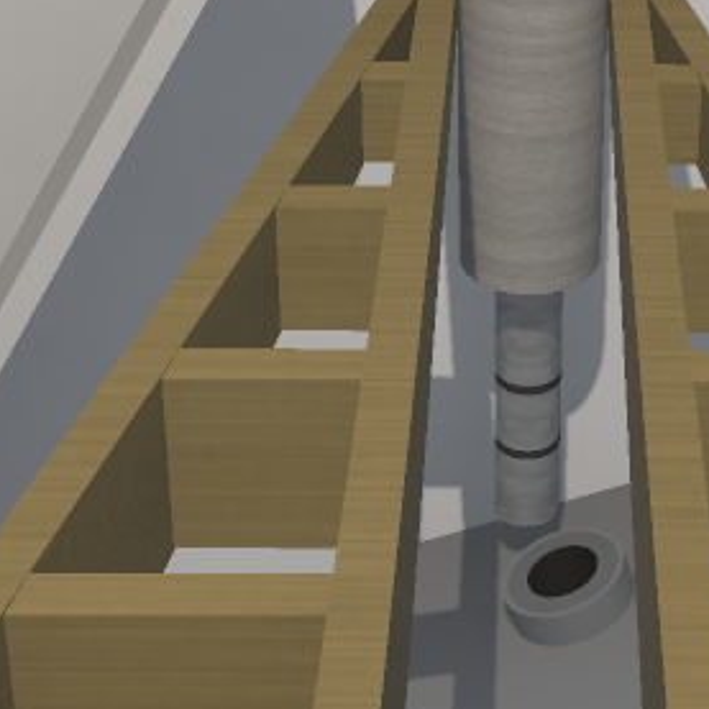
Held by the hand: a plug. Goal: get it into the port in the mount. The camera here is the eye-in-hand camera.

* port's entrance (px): (562, 571)
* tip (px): (526, 513)
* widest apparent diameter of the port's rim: 74 px
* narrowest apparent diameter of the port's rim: 46 px
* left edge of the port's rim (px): (528, 585)
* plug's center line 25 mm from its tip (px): (529, 301)
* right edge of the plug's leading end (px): (547, 510)
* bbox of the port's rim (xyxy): [527, 545, 598, 597]
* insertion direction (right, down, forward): [0.29, 0.87, 0.40]
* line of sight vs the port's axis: 52°
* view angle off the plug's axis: 51°
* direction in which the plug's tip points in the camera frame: [-0.03, 0.91, 0.41]
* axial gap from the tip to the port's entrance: 0.8 mm
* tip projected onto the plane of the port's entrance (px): (529, 520)
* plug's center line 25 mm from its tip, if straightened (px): (447, 310)
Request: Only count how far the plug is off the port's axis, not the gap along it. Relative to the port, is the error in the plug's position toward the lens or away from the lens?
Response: Away from the lens
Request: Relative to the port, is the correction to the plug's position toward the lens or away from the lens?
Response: Toward the lens
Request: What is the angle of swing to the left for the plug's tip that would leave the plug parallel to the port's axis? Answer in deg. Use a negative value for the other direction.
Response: -17
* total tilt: 18°
